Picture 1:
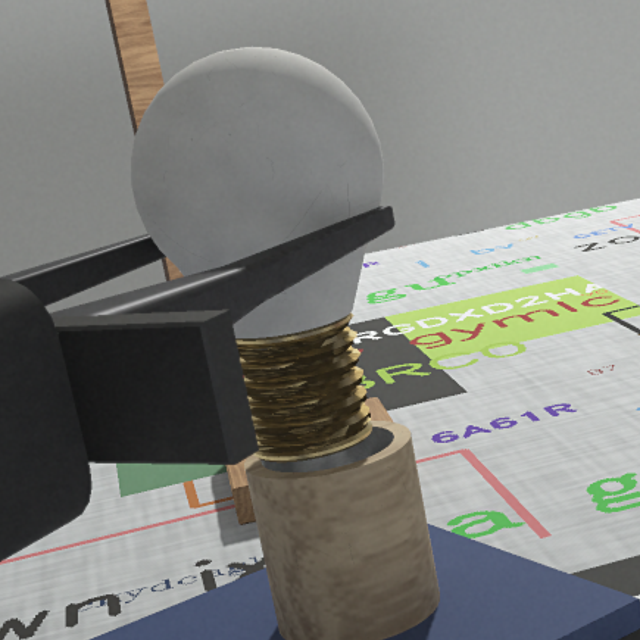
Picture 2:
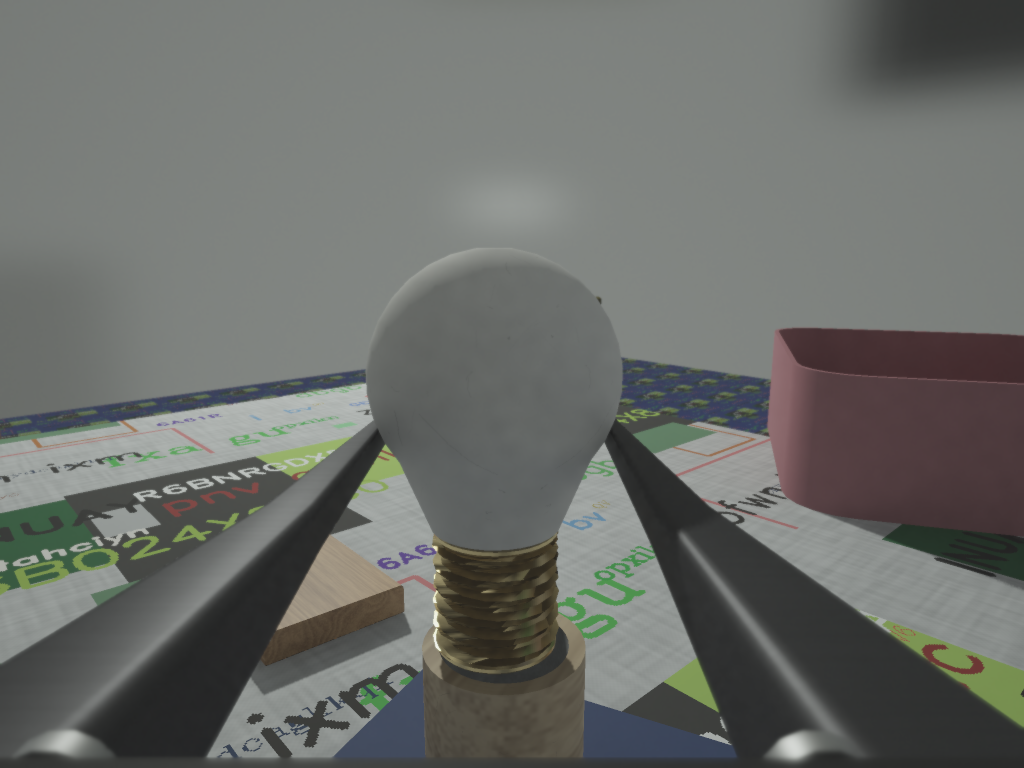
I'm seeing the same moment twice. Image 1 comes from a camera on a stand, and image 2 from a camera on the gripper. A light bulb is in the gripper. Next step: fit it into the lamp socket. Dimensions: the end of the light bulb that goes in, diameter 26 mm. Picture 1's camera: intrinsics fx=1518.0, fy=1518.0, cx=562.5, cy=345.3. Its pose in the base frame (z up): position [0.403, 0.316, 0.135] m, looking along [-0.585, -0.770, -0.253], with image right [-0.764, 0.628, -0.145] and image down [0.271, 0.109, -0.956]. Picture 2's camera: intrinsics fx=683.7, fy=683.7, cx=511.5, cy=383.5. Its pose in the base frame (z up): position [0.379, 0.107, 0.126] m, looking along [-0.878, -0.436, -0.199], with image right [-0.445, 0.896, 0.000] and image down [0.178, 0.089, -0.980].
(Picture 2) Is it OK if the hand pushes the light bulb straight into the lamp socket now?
No. Shift the light bulb 1.6 mm right and 2.5 mm away from the camera. Then slide it straight in.
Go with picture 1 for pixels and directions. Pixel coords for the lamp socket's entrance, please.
(328, 448)
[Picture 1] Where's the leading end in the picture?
(312, 441)
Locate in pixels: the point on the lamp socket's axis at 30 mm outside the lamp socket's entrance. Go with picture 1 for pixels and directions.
(300, 308)
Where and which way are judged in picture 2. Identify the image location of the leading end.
(496, 639)
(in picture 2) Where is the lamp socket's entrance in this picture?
(503, 642)
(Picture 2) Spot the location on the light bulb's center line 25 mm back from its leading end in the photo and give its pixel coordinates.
(495, 526)
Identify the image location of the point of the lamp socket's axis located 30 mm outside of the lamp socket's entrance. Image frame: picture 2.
(503, 509)
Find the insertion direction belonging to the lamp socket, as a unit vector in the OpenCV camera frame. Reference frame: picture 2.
[0.00, 0.98, 0.20]
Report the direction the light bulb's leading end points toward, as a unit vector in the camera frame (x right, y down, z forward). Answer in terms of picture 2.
[0.00, 0.98, 0.20]
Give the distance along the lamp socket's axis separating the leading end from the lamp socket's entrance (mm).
2.3
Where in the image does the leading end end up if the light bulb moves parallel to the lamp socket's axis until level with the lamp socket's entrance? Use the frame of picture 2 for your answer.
(496, 649)
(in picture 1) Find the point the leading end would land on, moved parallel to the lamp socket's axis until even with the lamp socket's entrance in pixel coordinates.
(314, 452)
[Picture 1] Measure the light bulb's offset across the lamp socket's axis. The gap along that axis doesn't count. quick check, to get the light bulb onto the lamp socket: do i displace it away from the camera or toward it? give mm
away from the camera, 1.1 mm
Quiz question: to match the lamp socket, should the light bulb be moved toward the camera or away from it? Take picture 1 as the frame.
Away from it
